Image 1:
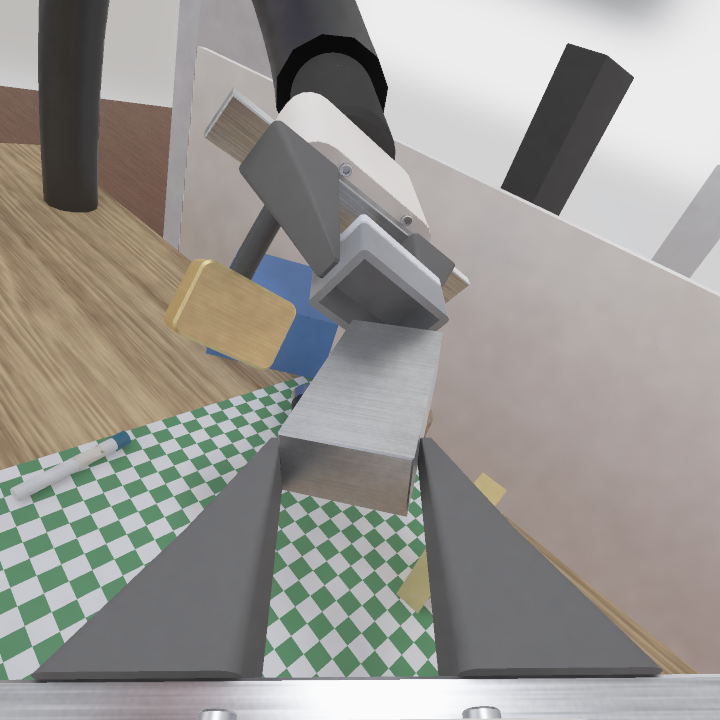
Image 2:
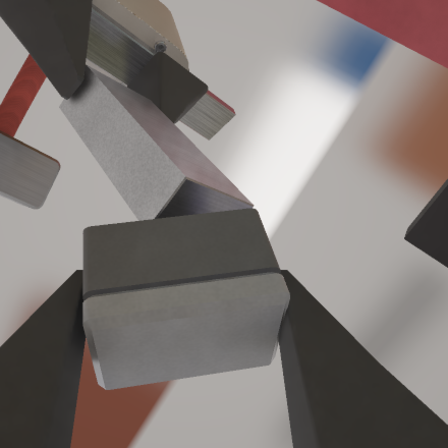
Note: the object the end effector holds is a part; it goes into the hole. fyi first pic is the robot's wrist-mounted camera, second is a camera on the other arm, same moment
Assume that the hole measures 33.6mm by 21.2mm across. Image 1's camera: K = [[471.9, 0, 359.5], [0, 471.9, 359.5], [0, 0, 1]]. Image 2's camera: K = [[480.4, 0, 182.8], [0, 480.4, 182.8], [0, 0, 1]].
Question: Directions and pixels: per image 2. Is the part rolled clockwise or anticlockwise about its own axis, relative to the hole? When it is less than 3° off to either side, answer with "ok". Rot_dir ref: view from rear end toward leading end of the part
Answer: anticlockwise
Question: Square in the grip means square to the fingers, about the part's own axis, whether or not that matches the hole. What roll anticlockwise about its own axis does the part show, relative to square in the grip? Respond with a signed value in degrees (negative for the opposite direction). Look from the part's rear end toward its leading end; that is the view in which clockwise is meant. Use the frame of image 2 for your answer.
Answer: -2
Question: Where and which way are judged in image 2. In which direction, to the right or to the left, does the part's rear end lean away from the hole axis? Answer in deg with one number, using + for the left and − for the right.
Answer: +21
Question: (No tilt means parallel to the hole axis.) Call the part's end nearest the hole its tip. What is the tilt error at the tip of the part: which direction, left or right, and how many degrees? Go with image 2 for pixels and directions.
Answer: Right, 21°
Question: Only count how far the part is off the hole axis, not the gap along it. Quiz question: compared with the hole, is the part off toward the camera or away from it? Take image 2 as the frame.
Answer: Toward it
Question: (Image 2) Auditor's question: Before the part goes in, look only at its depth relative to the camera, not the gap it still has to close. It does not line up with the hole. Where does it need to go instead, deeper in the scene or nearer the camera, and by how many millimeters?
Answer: Deeper in the scene, 1 mm
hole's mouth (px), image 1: (380, 311)
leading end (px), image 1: (395, 347)
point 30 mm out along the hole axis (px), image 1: (384, 378)
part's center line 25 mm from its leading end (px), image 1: (379, 387)
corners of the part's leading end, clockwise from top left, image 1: (353, 319), (442, 331), (436, 376), (351, 362)
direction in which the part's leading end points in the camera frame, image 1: [0.24, -0.45, 0.86]
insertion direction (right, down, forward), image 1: [-0.01, -0.68, 0.73]
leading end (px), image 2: (204, 217)
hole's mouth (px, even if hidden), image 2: (173, 256)
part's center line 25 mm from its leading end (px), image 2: (157, 162)
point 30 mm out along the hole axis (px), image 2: (158, 173)
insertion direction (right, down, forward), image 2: [0.16, 0.66, -0.73]
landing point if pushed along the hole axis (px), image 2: (211, 243)
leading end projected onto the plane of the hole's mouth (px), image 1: (393, 331)
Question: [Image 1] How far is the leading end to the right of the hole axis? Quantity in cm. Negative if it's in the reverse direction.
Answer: +0.4
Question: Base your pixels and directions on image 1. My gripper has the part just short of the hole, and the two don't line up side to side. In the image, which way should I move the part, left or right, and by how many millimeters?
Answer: Left, 4 mm
